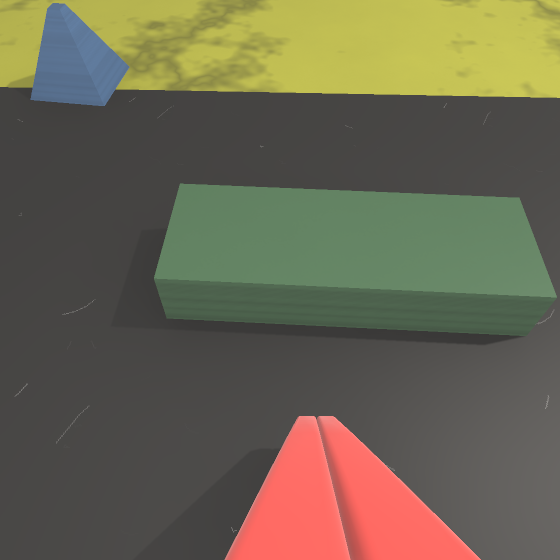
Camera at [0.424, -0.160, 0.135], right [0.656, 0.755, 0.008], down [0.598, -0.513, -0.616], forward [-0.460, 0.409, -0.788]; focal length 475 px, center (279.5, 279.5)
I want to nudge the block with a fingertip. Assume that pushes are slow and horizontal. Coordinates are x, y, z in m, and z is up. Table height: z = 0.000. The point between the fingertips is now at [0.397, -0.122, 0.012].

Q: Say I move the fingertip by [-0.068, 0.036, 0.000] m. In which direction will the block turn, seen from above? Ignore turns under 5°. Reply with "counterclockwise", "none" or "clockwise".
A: clockwise

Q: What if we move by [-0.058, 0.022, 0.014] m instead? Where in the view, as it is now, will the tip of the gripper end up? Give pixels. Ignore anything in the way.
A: [242, 233]

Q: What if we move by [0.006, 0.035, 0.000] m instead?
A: [417, 368]
